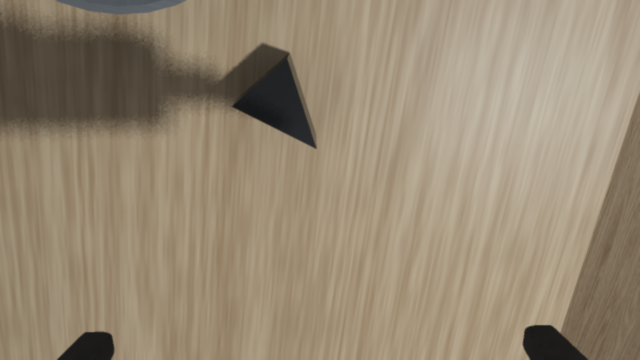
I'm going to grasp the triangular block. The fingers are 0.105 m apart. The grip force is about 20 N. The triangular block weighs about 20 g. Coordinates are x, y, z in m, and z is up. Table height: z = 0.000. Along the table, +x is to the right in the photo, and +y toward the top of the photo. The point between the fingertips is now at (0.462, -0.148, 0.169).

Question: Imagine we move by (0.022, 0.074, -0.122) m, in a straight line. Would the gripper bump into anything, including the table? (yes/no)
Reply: no
